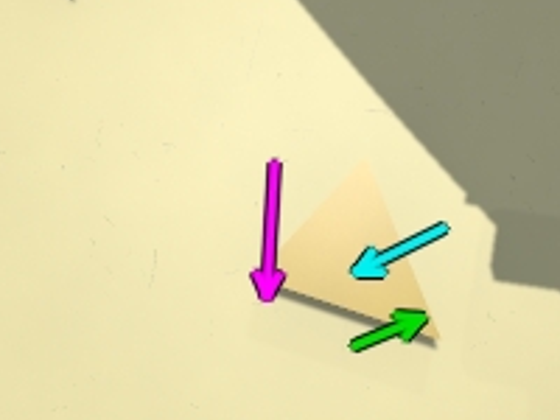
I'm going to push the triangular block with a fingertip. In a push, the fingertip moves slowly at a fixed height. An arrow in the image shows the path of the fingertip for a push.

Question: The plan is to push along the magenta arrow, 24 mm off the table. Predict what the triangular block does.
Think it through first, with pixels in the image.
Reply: The push goes from (274, 164) to (266, 296).
In the image, it goes mostly down.
The center of mass is at (353, 258).
The push's line passes left of the center of mass.
Pushing down, left of the center of mass, turns it counterclockwise.
Answer: It slides, and turns counterclockwise by about 30° (seen from above).
